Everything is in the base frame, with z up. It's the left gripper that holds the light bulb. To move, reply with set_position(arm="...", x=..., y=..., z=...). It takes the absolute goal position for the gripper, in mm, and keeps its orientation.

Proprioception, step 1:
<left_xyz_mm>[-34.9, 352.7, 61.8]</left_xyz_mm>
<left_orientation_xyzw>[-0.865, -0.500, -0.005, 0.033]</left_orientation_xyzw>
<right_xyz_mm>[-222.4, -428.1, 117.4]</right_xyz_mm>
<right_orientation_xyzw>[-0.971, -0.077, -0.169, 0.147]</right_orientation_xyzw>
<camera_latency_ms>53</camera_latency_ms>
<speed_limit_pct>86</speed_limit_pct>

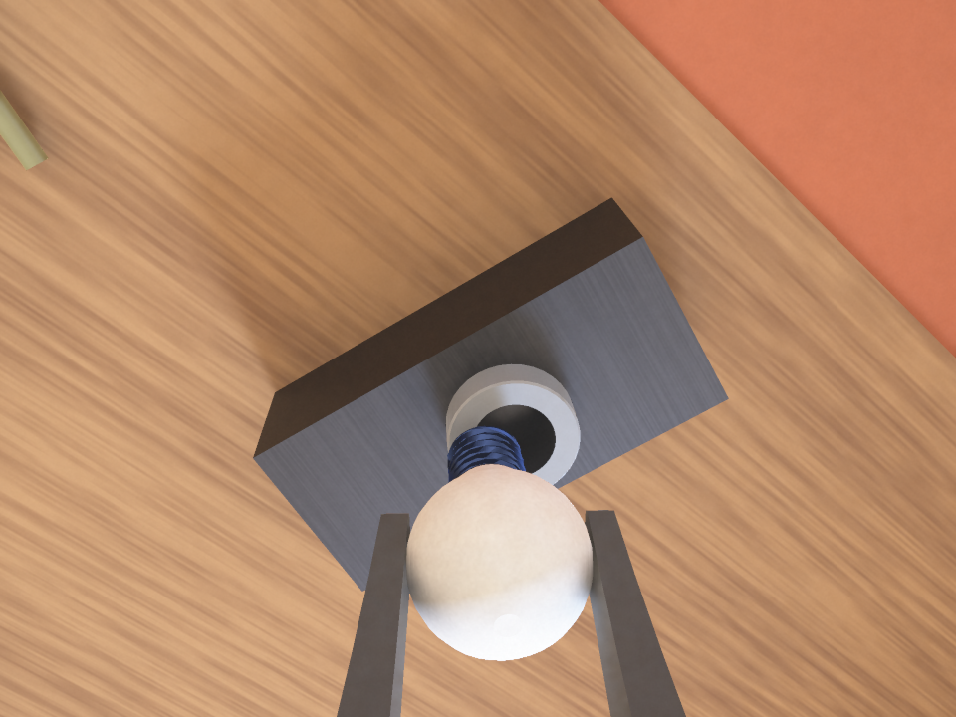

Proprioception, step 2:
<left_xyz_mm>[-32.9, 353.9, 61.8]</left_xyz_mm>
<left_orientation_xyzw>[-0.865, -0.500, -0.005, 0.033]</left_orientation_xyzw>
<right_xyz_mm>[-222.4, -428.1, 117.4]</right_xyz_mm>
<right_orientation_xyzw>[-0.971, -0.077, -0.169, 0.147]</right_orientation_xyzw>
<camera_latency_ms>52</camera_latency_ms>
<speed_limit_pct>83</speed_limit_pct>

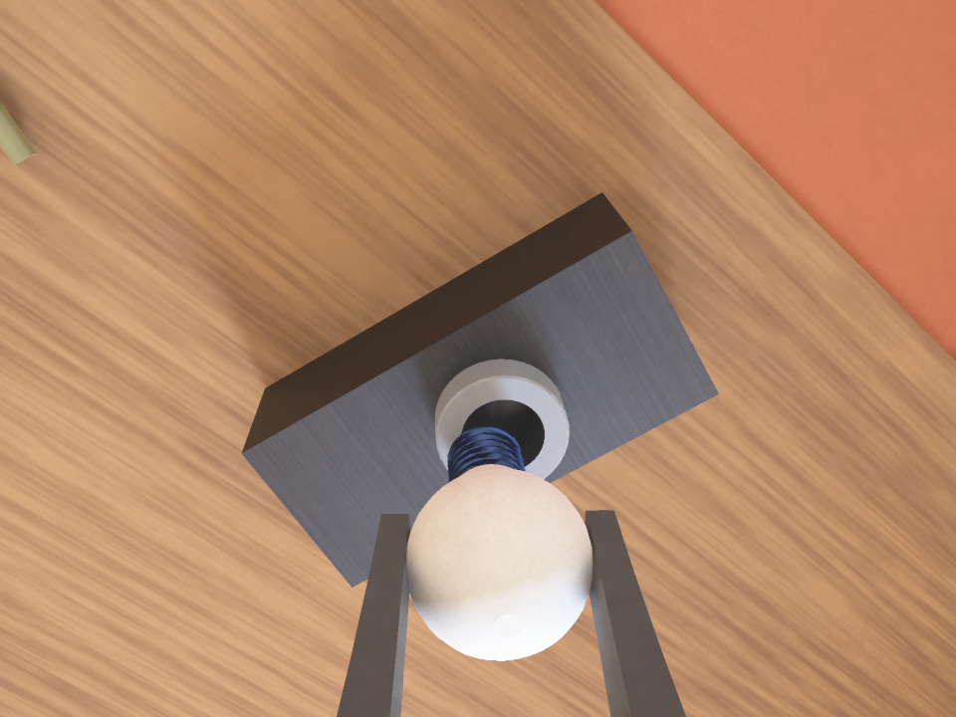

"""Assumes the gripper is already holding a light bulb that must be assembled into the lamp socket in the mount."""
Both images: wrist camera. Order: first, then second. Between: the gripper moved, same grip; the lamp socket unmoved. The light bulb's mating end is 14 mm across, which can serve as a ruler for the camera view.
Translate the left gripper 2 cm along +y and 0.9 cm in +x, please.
set_position(arm="left", x=-23.9, y=373.9, z=61.8)
